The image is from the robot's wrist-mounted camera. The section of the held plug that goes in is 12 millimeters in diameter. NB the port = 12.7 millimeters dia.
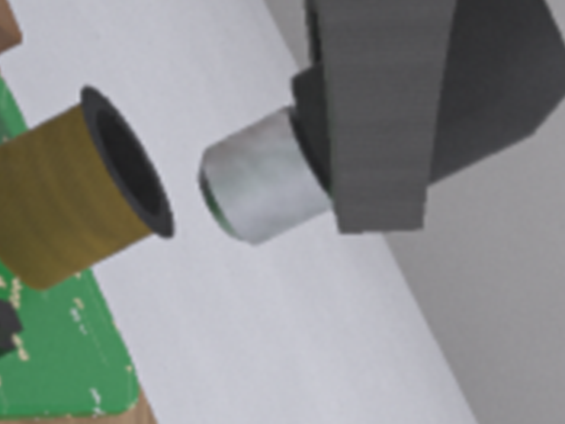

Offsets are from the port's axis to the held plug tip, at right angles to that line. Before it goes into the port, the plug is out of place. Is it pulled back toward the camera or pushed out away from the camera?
Pushed out

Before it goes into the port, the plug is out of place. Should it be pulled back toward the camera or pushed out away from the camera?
Pulled back

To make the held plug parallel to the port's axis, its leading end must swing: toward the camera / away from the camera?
Toward

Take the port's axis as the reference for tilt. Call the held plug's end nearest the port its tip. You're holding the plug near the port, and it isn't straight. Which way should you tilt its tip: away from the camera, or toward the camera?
toward

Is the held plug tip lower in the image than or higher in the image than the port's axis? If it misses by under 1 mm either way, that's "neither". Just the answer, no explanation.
Lower

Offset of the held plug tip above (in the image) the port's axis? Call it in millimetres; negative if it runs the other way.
-8.2

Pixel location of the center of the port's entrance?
[129, 163]

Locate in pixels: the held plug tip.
[218, 204]

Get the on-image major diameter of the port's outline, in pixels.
122 px

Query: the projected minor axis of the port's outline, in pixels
30 px

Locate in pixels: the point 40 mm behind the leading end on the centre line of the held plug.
[550, 35]

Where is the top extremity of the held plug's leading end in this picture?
[200, 169]

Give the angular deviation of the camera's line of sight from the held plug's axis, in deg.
73.1°

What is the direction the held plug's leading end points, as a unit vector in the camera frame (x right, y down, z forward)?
[-0.89, 0.41, 0.20]

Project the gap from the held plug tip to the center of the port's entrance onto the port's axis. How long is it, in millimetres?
5.9 mm

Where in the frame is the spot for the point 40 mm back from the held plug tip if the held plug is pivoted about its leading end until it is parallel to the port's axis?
[548, 35]

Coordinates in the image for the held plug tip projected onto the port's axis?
[177, 138]

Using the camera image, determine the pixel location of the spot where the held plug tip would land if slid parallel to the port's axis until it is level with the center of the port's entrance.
[171, 228]
